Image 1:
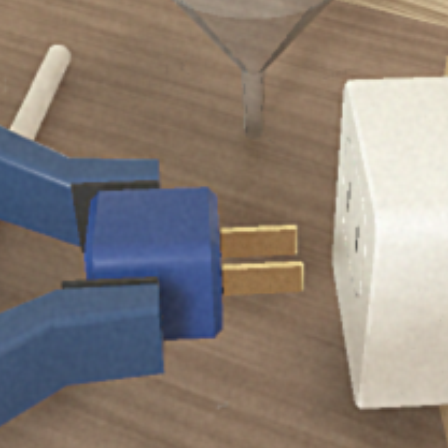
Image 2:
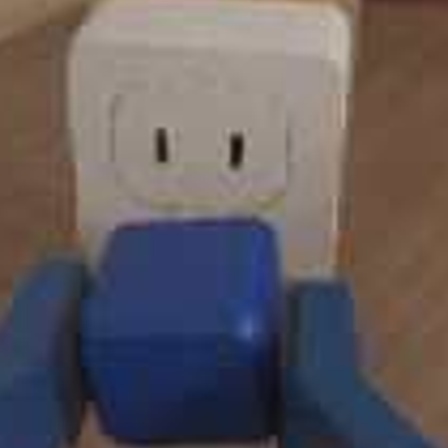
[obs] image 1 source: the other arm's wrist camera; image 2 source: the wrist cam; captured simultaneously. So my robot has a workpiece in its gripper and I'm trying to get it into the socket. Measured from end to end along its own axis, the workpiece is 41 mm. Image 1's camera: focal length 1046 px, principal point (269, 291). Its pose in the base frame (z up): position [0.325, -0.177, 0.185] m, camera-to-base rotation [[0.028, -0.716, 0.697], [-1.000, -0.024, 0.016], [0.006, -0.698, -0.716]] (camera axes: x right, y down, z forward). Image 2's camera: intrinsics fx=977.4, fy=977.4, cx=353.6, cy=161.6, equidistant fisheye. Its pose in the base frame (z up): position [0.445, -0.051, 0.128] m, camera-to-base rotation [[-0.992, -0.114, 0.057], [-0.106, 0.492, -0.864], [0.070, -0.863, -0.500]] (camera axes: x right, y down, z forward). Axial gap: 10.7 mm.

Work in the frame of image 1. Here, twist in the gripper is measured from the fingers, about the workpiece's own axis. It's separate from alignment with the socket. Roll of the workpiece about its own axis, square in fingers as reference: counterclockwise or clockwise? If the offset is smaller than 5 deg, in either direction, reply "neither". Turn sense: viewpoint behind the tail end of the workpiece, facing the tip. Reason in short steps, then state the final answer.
Across its tip, its midline runs from (299, 270) to (300, 244)
Square in the fingers, that would run from (299, 269) to (300, 246)
So it's rolled about 8° counterclockwise
Answer: Counterclockwise
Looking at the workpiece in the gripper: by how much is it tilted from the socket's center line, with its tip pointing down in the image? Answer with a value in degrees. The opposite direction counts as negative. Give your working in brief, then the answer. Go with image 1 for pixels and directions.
Tip at (300, 257)
30 mm back along its center line: (148, 264)
If it were straight, that would be at (148, 264)
The difference has a component of 0.0 px up in the image
At about 5.04 px/mm, that's 0.0 / 5.04 = 0.0 mm
Its tail end leans asin(0.0 / 30) = 0° that way
Answer: 0
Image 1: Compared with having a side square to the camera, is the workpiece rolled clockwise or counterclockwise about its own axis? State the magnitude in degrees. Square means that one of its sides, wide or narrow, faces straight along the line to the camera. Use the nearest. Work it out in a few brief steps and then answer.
Across its tip, its midline runs from (299, 270) to (300, 244)
Square to the camera, that would run from (300, 273) to (299, 242)
So it's rolled about 36° clockwise
Answer: 36 deg clockwise
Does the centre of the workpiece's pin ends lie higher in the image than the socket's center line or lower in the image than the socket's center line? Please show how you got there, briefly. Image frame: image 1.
Tip at (300, 257), socket at (352, 217)
Gap along the axis ≈ 10.7 mm
Pushed straight in, it lands at (353, 255)
Its miss has a component of 37.9 px down in the image
Scale that way ≈ 5.01 px/mm
Offset = 37.9 / 5.01 = 7.6 mm
Answer: Lower
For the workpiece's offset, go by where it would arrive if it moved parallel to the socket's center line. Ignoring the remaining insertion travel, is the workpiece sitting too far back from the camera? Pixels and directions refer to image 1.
Yes.
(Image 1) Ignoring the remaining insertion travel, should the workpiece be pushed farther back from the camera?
No.
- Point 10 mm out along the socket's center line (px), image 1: (302, 219)
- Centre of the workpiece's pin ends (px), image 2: (214, 218)
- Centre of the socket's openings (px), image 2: (198, 149)
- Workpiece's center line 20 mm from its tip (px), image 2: (197, 294)
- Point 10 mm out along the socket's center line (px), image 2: (189, 180)
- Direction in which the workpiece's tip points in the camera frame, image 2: [0.01, -0.50, 0.87]
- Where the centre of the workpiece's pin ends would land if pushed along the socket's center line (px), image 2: (222, 184)
